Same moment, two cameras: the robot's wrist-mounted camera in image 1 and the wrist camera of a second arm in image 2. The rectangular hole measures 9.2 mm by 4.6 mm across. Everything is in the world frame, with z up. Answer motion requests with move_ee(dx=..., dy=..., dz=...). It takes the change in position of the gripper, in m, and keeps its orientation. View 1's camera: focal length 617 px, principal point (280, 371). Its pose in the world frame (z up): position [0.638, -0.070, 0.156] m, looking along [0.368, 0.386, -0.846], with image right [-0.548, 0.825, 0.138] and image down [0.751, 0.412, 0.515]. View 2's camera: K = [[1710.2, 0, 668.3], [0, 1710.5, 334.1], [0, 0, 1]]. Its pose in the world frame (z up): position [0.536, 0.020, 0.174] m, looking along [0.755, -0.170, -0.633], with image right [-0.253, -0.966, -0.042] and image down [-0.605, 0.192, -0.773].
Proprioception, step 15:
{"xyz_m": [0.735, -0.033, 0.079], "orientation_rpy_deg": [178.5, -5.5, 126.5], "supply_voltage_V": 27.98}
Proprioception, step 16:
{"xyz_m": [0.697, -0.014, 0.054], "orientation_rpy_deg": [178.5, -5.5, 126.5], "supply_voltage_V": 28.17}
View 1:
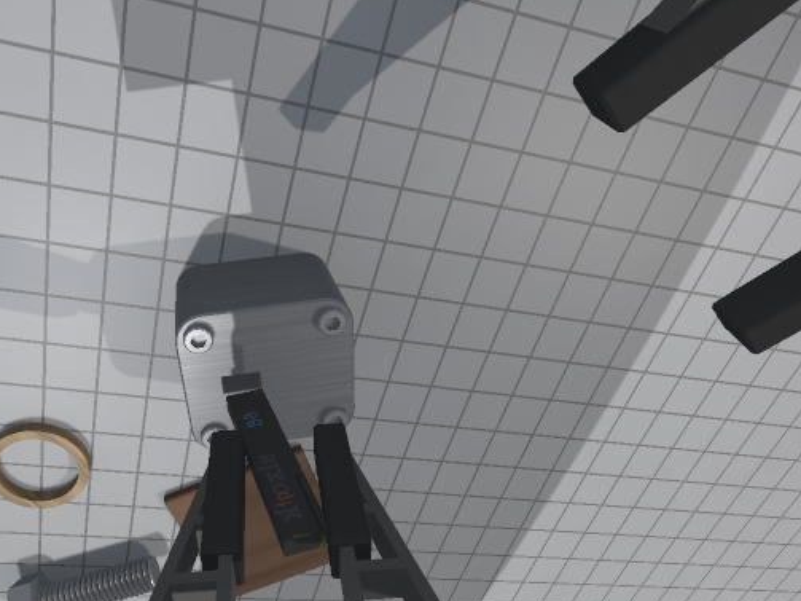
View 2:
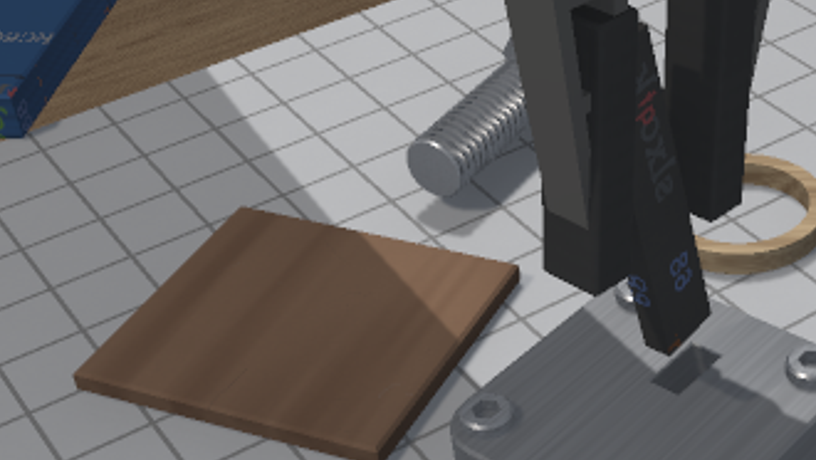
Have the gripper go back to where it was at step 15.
move_ee(dx=0.038, dy=-0.019, dz=0.025)
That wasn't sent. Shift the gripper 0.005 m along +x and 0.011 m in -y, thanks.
move_ee(dx=0.005, dy=-0.011, dz=0.000)
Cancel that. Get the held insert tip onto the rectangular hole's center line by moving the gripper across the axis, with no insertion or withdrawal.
move_ee(dx=-0.001, dy=-0.001, dz=0.000)
